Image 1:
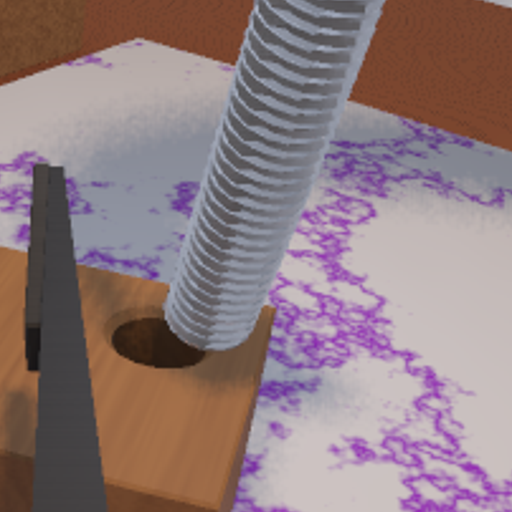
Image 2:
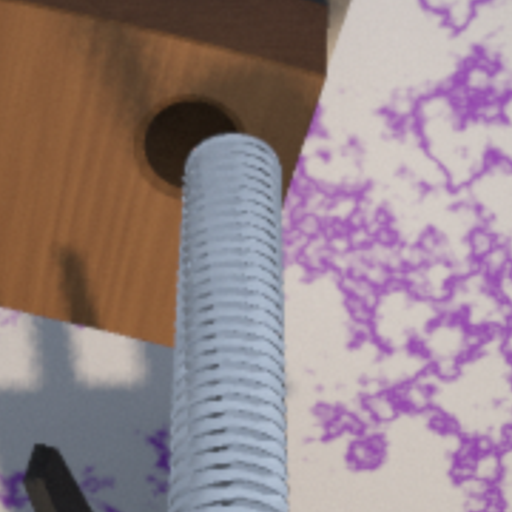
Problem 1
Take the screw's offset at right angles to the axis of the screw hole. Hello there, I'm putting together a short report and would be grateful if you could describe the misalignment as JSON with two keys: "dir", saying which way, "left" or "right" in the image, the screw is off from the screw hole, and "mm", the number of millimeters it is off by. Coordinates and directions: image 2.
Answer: {"dir": "right", "mm": 9.5}
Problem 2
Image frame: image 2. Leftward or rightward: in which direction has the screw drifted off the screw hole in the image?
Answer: Rightward
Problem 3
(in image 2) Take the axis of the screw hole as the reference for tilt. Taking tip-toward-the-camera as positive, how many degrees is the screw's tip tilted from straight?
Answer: 19 degrees
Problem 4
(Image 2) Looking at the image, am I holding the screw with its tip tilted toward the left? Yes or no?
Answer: Yes
